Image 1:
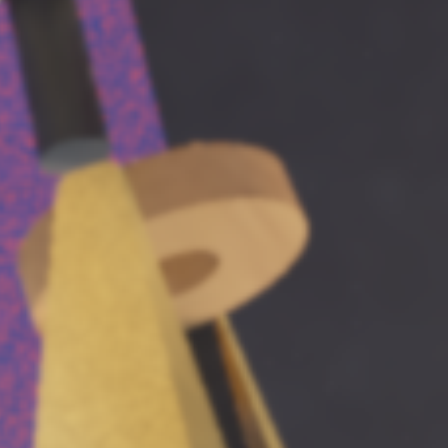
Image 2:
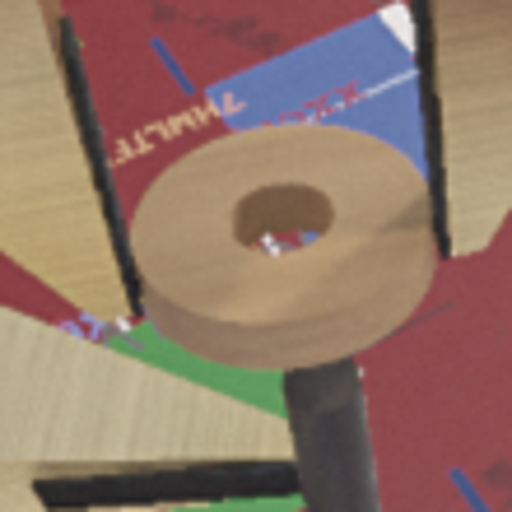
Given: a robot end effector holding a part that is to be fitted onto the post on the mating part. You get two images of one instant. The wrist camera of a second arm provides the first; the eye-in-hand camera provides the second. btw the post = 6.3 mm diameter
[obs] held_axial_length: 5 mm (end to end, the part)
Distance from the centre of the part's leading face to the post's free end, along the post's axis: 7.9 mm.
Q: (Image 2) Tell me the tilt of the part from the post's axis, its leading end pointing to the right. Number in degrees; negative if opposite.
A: -1
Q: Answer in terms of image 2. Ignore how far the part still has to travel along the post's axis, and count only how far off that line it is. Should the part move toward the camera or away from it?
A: toward
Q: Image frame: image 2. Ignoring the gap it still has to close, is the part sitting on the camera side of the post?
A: No
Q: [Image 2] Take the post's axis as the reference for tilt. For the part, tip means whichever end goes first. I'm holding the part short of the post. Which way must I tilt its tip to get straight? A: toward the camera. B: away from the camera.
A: B
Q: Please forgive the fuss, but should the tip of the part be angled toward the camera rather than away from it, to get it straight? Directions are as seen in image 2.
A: No
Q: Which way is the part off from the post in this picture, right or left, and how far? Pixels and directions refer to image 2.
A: Left, 1 mm
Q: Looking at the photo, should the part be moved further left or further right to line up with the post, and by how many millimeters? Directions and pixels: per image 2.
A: Further right, 1 mm
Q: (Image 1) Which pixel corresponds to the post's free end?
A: (76, 157)
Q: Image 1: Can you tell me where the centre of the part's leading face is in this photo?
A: (151, 220)
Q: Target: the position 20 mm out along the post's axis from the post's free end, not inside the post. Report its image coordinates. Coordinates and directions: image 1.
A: (128, 392)
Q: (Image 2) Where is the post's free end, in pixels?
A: (320, 380)
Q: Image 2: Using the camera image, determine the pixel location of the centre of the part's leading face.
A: (288, 266)
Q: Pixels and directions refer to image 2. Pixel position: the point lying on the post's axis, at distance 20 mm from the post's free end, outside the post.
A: (289, 201)
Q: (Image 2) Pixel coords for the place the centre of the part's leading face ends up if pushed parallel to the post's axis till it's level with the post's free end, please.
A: (300, 332)
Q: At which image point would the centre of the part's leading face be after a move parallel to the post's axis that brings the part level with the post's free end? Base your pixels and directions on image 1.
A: (130, 132)
